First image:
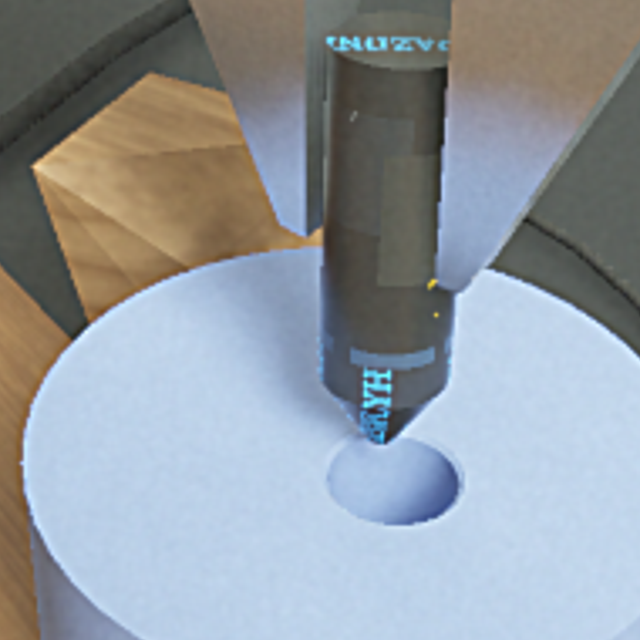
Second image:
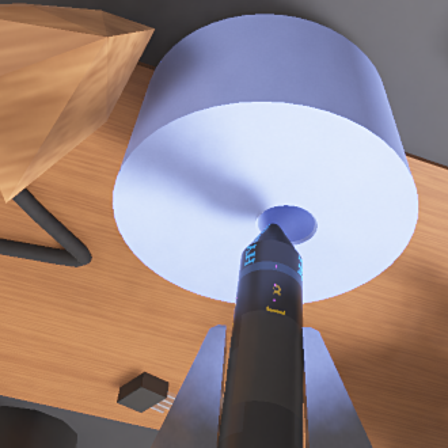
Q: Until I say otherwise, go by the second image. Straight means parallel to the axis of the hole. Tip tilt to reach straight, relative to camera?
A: 4° toward the camera.
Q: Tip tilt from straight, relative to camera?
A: 4° away from the camera.
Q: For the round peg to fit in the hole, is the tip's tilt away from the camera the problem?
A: Yes
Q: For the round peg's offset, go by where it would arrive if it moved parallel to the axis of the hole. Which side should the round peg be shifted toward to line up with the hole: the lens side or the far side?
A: the far side
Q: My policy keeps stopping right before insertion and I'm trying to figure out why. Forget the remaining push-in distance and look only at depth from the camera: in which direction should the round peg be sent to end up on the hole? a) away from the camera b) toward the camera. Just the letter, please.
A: a
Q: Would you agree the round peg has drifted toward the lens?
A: Yes
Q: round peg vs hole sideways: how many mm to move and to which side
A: 3.3 mm, right
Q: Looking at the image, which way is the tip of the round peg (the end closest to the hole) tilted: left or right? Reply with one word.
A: right
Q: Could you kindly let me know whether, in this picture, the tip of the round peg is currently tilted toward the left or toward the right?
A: The tip is tilted toward the right.
